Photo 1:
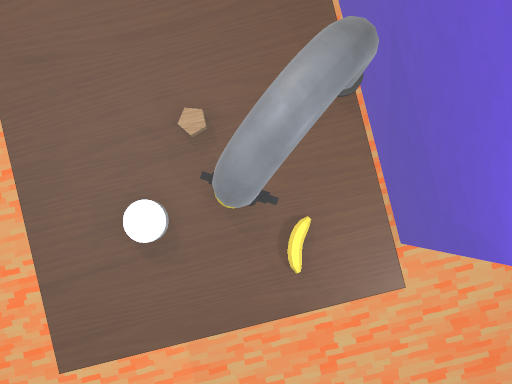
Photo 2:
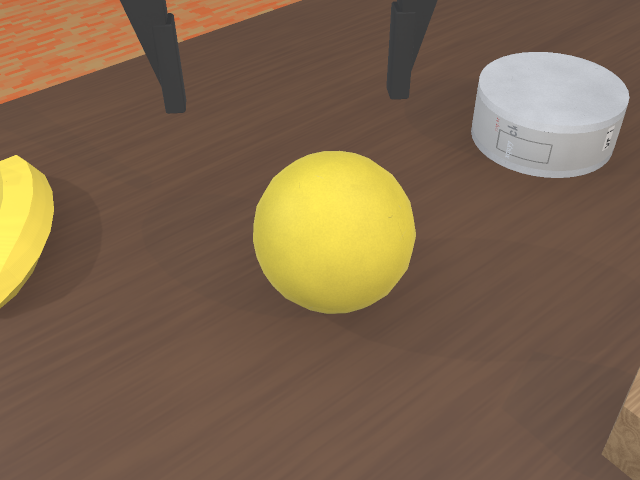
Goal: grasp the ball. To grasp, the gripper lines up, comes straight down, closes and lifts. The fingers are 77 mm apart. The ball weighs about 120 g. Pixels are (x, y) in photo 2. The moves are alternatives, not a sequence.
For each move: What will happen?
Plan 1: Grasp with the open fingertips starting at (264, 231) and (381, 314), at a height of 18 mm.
It's held firmly, and lifts cleanly.
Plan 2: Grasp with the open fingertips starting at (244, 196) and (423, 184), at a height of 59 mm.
It slips out of the fingers as they lift.
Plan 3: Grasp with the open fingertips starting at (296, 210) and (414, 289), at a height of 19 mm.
It's held firmly, and lifts cleanly.
